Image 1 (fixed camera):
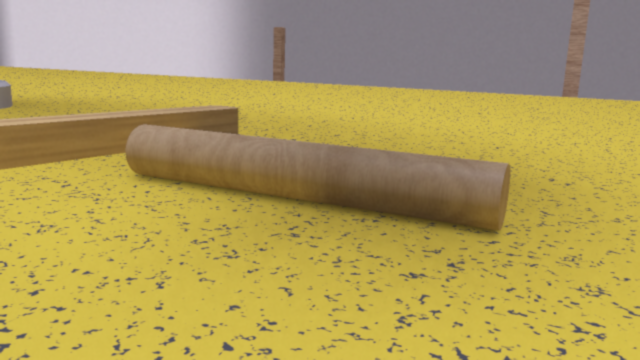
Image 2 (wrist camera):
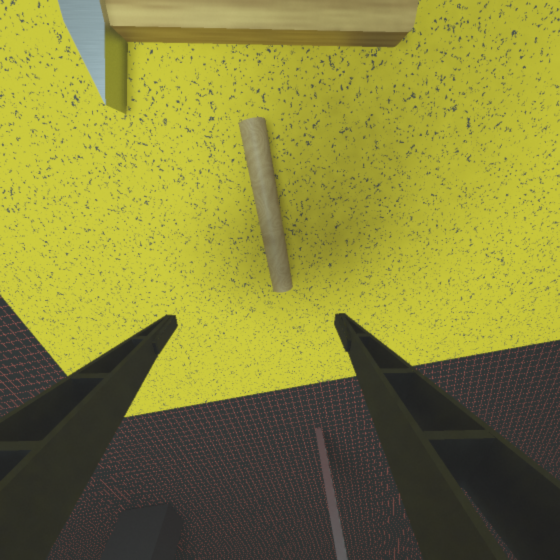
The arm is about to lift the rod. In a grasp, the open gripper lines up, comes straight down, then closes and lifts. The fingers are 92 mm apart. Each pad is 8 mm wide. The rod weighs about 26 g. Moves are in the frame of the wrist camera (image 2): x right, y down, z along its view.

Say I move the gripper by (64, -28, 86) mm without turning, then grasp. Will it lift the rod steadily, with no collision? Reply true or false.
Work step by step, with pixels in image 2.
Open fingertips: (284, 275) and (378, 275)
Their height above the table: 9 mm
Way in: a finger hits the rod at (281, 283).
Answer: false

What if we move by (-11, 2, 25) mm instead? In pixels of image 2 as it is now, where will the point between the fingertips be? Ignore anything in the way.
(243, 316)

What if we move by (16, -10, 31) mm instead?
(282, 298)

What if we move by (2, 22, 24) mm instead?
(262, 345)

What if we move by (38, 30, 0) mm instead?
(321, 371)

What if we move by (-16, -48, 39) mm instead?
(240, 247)

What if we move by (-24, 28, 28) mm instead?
(227, 351)

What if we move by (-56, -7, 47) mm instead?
(192, 300)

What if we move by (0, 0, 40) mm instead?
(262, 310)
